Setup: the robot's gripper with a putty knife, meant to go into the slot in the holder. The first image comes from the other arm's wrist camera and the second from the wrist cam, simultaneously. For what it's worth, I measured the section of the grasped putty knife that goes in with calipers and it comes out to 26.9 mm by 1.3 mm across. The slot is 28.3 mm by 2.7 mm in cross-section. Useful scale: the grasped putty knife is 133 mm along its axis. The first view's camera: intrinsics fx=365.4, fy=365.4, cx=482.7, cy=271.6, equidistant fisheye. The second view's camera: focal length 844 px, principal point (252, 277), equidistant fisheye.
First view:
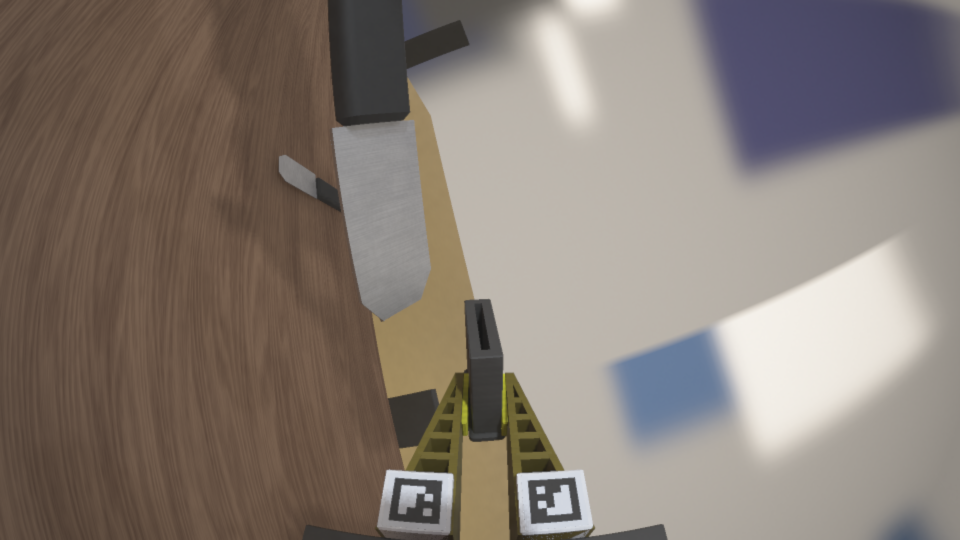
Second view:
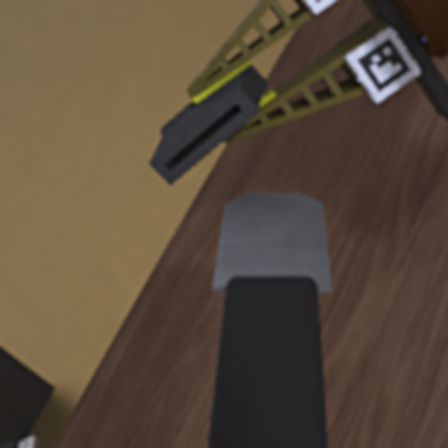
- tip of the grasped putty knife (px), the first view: (402, 309)
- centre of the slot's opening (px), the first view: (481, 324)
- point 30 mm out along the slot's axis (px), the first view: (480, 235)
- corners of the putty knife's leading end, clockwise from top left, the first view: (382, 320), (419, 298), (420, 299), (383, 320)
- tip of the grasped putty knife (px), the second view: (274, 194)
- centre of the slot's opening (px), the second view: (202, 137)
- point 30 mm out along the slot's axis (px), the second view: (191, 170)
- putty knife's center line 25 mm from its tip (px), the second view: (273, 234)
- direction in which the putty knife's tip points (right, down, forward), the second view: [0.03, -0.49, 0.87]
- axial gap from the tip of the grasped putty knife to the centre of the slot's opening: 1.1 cm
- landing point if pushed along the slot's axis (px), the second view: (275, 181)
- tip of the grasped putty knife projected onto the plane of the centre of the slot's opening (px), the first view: (406, 340)
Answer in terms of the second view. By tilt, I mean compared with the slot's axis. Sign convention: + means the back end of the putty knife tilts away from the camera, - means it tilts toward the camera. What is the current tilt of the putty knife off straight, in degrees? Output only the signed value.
+4
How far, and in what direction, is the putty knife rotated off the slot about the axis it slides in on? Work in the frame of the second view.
40 degrees clockwise
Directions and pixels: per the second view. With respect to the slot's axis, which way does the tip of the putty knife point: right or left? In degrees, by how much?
left, 1°
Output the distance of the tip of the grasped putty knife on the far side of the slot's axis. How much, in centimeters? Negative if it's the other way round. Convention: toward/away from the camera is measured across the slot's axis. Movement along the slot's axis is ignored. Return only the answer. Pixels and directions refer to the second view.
+0.9
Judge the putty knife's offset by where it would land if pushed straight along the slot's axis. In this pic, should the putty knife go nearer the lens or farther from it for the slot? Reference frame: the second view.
Nearer
